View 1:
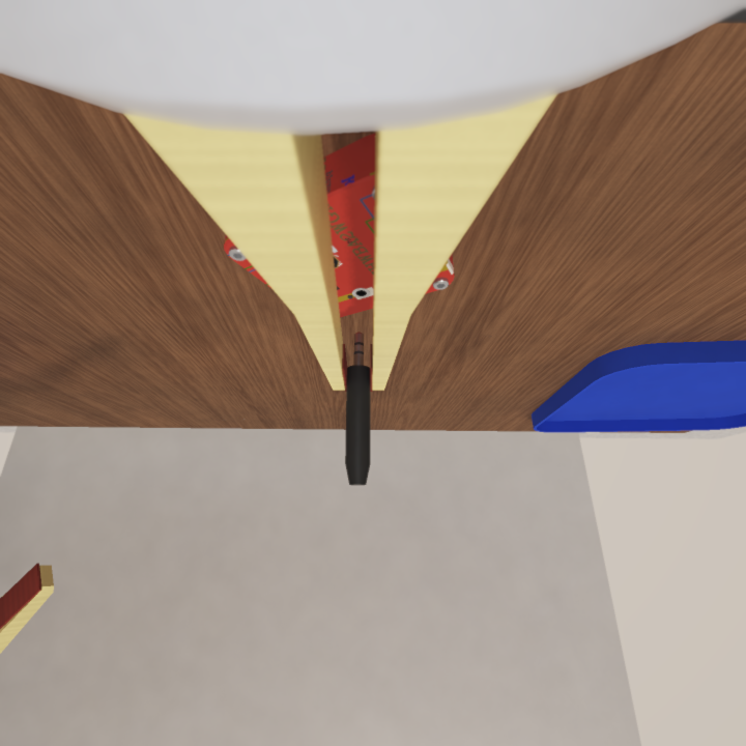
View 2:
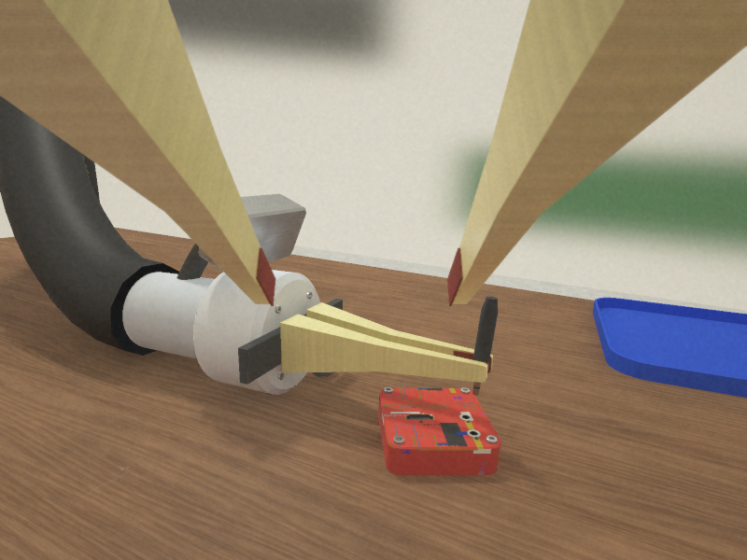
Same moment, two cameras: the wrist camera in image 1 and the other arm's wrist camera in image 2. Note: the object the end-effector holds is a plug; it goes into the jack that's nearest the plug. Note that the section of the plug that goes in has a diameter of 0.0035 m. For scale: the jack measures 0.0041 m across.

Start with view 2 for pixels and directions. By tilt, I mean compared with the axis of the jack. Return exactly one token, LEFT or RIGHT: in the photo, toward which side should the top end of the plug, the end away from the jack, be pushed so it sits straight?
LEFT
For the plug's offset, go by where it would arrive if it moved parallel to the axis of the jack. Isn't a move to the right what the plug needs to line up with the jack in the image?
No
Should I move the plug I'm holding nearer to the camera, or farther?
I should move it farther.
